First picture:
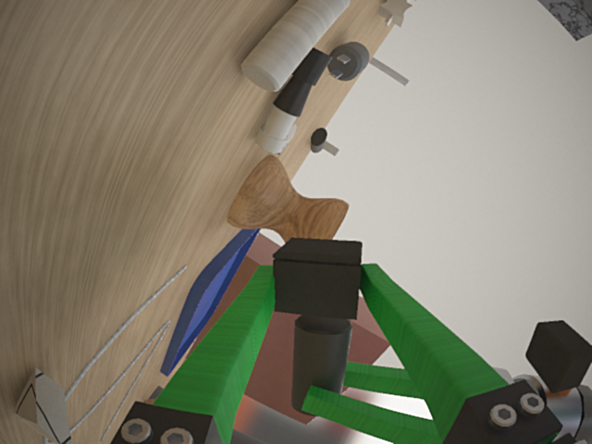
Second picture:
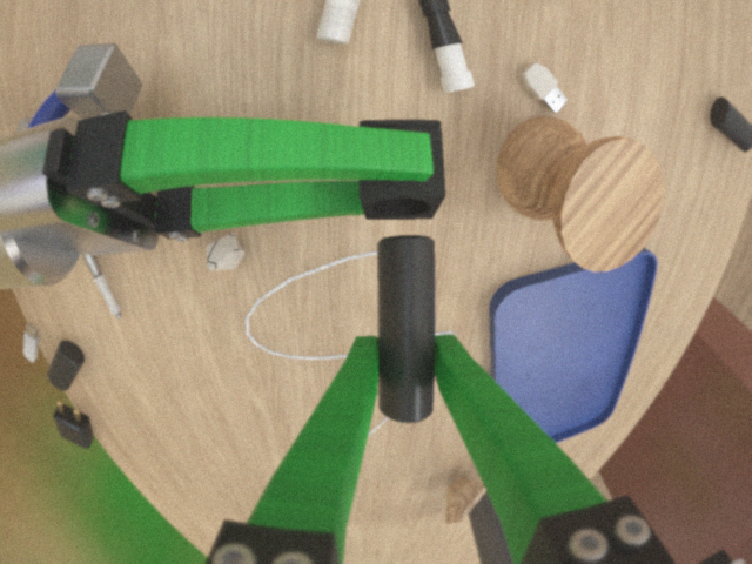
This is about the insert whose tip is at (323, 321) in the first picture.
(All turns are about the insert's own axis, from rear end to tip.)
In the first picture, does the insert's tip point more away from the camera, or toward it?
Toward
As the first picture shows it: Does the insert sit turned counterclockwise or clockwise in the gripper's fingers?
Counterclockwise
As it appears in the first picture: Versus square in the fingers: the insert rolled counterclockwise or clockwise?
Counterclockwise
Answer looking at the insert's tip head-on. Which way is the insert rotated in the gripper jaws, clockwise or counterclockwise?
Counterclockwise
